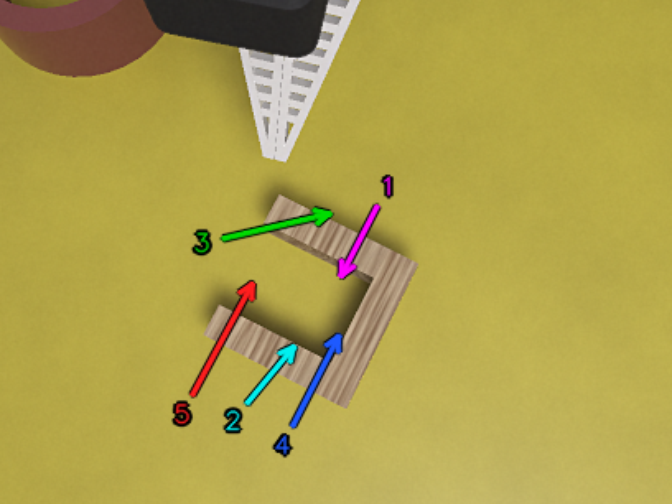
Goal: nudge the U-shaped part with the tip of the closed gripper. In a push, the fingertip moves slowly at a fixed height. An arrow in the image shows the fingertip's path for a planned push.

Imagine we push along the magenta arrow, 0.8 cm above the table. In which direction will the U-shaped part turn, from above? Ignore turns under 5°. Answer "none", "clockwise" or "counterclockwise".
none
